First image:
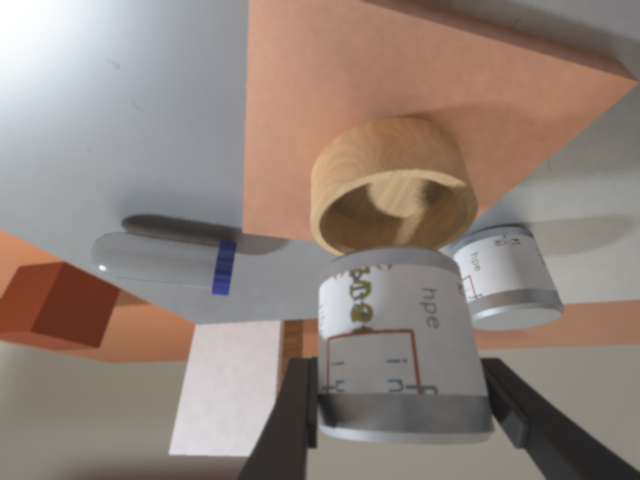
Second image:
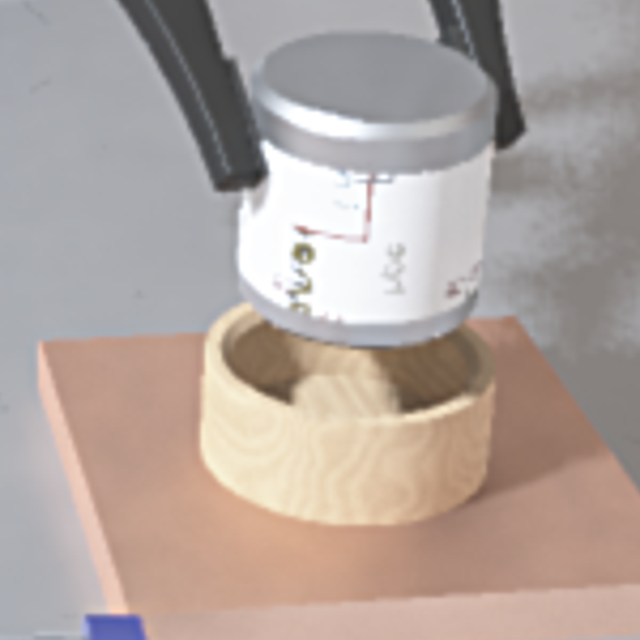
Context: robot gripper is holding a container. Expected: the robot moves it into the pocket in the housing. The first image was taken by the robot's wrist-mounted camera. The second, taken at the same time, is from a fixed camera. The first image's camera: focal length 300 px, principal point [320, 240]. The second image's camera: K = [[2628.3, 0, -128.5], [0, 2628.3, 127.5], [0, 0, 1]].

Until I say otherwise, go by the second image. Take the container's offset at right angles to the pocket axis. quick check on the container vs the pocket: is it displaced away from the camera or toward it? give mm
toward the camera, 5 mm
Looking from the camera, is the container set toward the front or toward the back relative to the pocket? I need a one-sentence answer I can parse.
It is set toward the front.
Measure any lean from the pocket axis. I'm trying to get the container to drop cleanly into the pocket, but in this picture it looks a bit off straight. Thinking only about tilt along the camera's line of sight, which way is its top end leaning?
Toward the camera
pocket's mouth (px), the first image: [390, 226]
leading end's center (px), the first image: [386, 272]
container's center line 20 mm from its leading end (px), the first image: [392, 335]
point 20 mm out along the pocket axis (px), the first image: [398, 281]
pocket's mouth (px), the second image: [349, 353]
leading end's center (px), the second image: [355, 295]
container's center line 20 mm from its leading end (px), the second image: [363, 199]
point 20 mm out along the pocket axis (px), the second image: [356, 258]
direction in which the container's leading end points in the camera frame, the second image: [0.01, 0.90, 0.44]
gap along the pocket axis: 15 mm
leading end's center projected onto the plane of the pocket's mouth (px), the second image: [350, 366]
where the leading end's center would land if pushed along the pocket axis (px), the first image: [381, 233]
